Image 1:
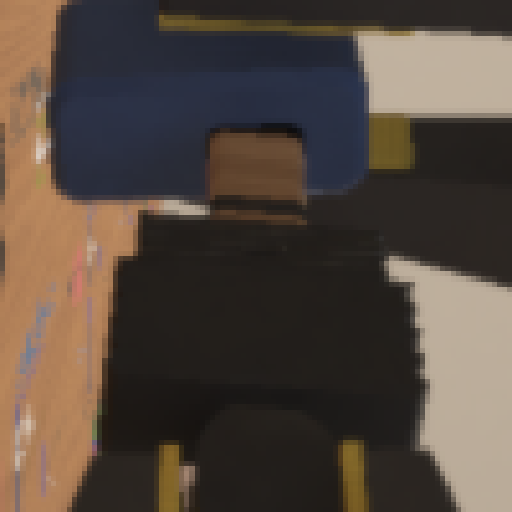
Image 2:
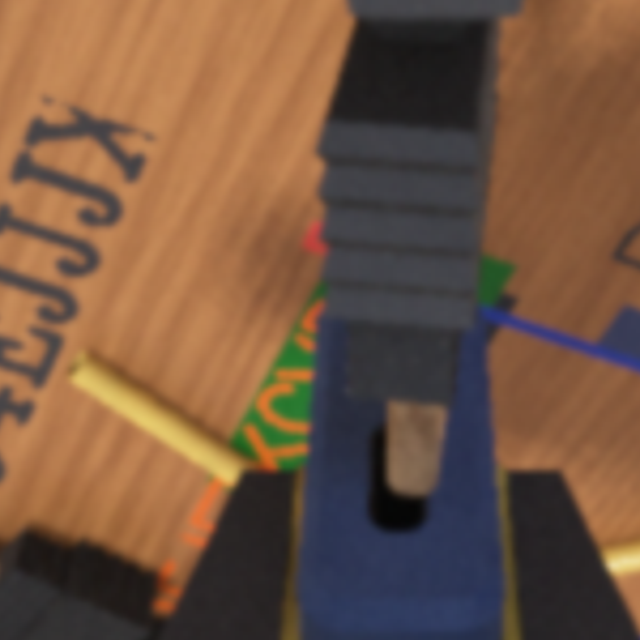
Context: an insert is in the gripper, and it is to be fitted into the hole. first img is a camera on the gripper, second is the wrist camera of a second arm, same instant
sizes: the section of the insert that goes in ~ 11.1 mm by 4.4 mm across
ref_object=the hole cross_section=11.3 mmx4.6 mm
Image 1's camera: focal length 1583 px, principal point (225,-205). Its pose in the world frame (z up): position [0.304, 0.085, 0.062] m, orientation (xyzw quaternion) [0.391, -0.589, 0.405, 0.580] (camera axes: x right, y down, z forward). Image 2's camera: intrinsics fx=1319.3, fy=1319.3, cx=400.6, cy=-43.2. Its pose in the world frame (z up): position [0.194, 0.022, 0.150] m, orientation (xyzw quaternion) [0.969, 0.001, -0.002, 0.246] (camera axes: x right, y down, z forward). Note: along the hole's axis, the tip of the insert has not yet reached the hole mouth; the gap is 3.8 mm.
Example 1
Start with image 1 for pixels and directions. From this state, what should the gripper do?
Swing the insert's back end 3° right, pivoting on its tip. Roll it 7° counterclockwise, as seen from its back end. Move the insert 2 mm farther from the camera. Then push it straight in.
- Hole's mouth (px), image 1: (254,144)
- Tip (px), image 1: (255,149)
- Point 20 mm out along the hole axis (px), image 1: (265,247)
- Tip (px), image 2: (417,446)
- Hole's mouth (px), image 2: (398,474)
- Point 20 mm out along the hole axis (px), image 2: (398,318)
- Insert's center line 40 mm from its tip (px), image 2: (421,76)
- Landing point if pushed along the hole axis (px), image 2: (417,474)
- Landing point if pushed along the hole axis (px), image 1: (254,131)
